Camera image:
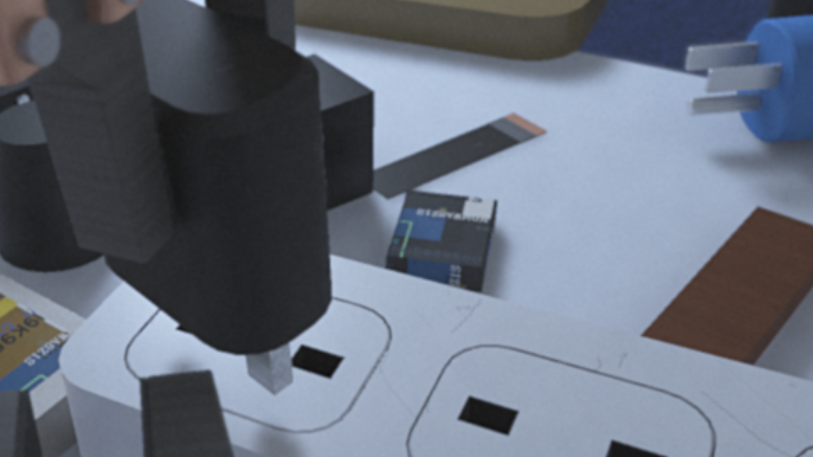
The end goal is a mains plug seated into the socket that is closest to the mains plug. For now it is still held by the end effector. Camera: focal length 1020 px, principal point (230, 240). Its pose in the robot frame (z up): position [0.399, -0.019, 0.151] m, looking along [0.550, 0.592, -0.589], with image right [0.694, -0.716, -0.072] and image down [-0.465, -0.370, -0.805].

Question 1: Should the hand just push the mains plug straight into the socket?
Not yet. Tilt the mains plug's top 2 degrees right and 4 degrees away from the camera, pivoting on its tip. Turn it 21 degrees counterclockwise, as seen from its top. Shift the mains plug 0.005 m right and 0.006 m away from the camera. Then slide it straight in.

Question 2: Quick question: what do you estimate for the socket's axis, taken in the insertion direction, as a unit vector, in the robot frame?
[0.00, 0.00, -1.00]

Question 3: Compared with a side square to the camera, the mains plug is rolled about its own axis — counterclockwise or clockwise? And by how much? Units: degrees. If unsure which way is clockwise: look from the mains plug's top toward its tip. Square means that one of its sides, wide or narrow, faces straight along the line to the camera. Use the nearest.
Counterclockwise, 34 degrees

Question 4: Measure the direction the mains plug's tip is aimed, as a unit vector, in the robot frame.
[0.08, 0.02, -1.00]

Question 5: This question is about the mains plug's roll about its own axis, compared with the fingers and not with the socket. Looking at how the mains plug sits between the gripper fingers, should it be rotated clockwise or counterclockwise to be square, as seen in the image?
Counterclockwise

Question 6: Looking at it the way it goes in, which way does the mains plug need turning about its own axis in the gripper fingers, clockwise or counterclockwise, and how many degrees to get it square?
21° counterclockwise

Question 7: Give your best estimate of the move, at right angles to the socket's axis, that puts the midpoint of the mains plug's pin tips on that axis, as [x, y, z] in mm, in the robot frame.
[7.8, 0.4, 0.0]

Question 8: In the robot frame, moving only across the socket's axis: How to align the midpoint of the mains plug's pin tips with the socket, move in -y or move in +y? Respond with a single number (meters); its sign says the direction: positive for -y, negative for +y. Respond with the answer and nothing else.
0.000

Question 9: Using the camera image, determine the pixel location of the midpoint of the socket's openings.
(257, 343)

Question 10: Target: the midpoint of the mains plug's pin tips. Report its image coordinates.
(225, 345)

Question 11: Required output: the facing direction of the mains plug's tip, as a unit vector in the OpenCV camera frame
[0.11, 0.76, 0.64]

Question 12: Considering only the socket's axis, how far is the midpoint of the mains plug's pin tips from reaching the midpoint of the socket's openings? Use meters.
0.005 m

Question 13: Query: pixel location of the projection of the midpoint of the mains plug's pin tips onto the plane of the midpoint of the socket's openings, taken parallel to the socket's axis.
(228, 367)
